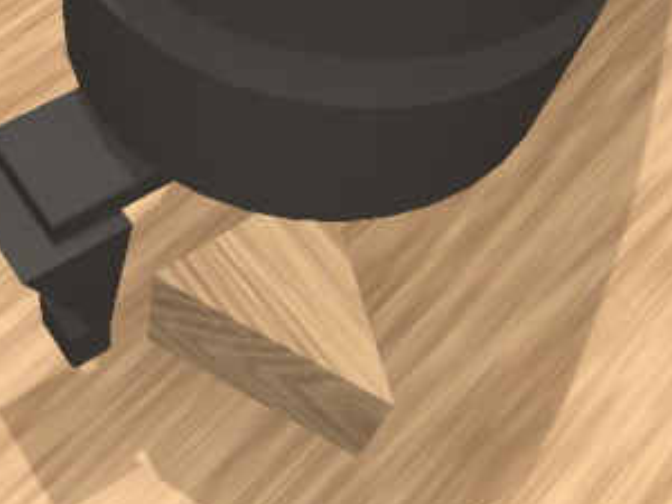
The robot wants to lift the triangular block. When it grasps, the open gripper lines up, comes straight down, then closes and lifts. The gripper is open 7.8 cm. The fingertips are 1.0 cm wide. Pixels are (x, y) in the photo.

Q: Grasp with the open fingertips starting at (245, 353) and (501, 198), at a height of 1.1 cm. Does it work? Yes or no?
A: No
